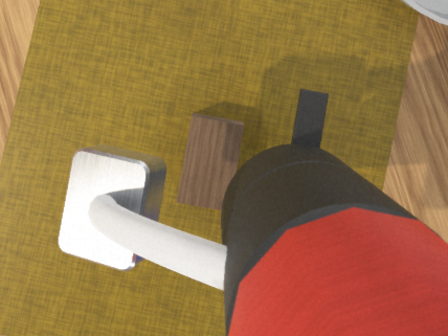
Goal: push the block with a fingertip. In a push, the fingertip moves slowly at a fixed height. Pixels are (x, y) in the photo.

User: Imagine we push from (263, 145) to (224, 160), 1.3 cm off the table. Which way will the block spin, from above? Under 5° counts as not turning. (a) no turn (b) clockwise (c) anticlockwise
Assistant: a
